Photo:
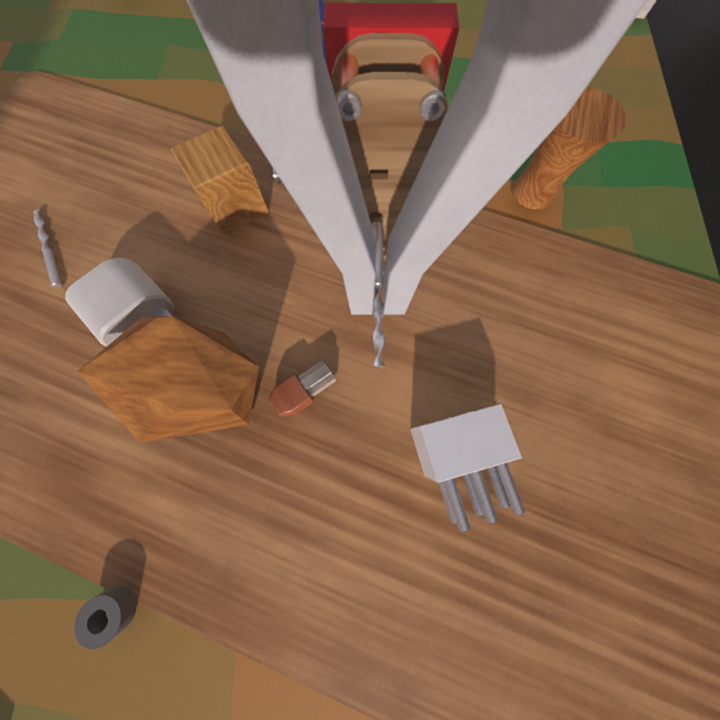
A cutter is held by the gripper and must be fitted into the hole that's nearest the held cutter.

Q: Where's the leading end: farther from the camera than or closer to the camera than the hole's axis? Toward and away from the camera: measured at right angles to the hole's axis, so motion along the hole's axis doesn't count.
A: Farther
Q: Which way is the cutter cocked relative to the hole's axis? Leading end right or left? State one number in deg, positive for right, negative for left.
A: 0
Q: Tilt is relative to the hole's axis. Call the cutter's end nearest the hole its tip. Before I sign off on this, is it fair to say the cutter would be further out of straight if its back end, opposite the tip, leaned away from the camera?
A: Yes
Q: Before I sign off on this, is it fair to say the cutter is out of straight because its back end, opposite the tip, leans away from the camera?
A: Yes
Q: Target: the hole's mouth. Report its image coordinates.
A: [375, 218]
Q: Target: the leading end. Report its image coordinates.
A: [376, 223]
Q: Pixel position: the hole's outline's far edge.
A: [375, 223]
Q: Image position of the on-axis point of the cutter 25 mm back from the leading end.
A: [377, 285]
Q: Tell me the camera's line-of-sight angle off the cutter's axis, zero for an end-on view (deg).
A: 60
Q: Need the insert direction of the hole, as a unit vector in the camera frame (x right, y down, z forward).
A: [0.00, -0.97, 0.26]
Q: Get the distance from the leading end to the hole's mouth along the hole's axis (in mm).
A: 1.8
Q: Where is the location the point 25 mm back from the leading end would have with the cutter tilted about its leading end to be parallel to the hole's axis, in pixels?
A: [377, 280]
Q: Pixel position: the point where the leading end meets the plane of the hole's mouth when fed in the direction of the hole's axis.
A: [376, 220]
